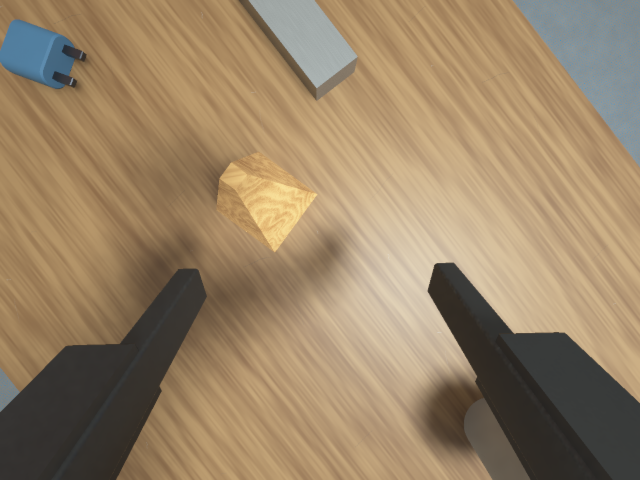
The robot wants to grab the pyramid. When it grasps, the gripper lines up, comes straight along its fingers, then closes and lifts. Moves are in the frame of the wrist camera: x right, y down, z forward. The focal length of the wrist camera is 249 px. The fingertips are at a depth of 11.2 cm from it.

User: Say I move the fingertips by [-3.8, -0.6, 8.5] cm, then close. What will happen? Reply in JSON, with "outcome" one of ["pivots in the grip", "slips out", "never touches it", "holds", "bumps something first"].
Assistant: {"outcome": "never touches it"}

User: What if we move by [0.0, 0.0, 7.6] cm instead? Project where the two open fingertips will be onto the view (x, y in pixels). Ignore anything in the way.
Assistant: [250, 265] and [386, 262]

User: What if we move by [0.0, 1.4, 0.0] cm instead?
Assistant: [202, 314] and [429, 308]

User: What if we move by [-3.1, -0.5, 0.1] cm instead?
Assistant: [136, 272] and [361, 266]

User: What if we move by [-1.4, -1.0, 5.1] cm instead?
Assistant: [218, 254] and [374, 251]

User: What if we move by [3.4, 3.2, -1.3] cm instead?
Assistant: [274, 369] and [529, 362]

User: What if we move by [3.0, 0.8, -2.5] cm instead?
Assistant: [256, 317] and [546, 310]

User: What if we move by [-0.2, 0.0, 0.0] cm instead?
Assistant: [198, 283] and [425, 278]

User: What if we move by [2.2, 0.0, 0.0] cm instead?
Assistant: [251, 283] and [478, 278]
